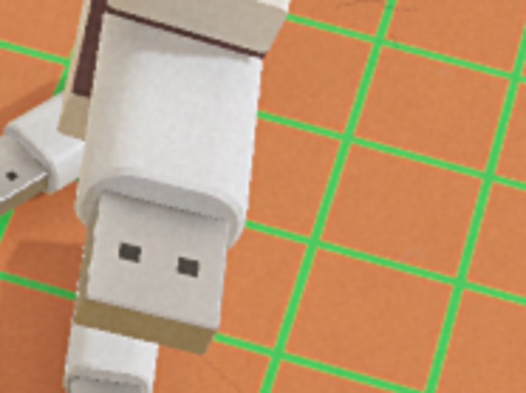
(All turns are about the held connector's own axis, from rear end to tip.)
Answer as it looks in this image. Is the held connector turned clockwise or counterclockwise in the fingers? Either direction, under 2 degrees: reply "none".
none
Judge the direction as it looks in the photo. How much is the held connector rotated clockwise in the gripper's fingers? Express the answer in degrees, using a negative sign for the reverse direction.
-0.4
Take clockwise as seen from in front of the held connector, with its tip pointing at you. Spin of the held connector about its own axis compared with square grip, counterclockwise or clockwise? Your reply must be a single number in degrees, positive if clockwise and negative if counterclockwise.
-0.4
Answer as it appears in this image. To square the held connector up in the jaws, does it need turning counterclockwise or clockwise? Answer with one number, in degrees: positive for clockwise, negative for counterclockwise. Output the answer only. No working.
0.4
